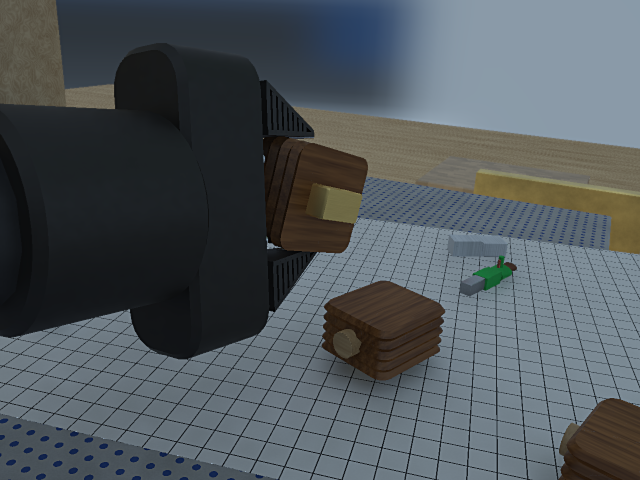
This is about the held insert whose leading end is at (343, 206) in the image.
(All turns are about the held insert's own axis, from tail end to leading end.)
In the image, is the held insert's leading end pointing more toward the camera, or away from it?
Toward
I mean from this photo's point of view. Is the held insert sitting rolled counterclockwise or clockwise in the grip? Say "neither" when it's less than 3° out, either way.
Clockwise
